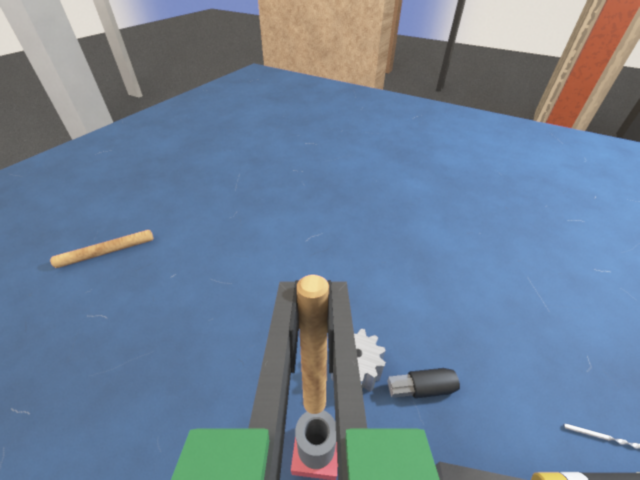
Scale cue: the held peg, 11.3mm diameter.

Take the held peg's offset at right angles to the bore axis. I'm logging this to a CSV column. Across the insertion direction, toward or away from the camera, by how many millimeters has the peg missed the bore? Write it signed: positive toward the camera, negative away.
-7.2
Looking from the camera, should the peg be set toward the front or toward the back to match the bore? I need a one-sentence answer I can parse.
It should be set toward the front.
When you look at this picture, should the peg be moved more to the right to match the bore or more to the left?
right
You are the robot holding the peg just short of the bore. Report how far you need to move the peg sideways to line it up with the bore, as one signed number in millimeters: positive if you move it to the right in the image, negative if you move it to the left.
+1.0 mm
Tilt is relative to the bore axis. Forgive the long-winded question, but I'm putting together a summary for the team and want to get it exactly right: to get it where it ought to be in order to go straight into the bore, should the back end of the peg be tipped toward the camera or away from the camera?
Toward
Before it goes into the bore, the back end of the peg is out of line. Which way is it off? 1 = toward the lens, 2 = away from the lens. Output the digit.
2
